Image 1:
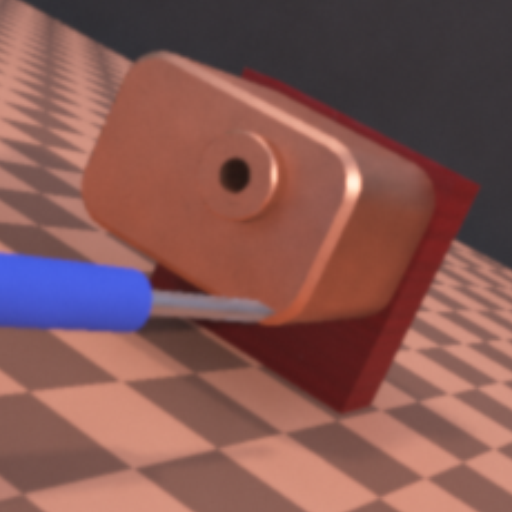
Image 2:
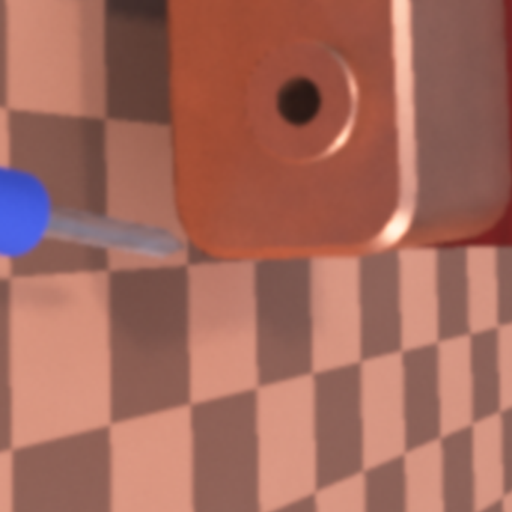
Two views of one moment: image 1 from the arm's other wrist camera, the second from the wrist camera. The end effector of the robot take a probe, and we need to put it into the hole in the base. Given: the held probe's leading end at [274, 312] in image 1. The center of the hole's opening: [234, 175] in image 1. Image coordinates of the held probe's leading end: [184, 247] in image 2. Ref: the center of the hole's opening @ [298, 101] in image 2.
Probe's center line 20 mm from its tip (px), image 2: [99, 230]
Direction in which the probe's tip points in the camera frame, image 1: [0.48, 0.08, 0.87]
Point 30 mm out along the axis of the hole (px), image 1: [137, 156]
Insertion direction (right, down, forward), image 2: [0.35, 0.00, 0.94]
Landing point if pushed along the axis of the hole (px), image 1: [275, 312]
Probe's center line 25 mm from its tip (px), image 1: [180, 305]

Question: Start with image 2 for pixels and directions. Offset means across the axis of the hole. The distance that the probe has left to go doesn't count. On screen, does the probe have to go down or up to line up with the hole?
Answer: Up

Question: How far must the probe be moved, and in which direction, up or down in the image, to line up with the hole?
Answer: 19.4 mm up

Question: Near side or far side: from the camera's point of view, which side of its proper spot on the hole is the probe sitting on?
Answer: Far side

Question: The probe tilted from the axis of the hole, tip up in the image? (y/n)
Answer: No
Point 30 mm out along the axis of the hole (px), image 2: [180, 92]
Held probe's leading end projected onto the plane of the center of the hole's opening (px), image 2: [184, 247]

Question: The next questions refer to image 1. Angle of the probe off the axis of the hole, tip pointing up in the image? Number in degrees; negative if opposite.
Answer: -4

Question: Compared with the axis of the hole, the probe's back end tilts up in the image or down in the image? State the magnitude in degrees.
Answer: 4° up
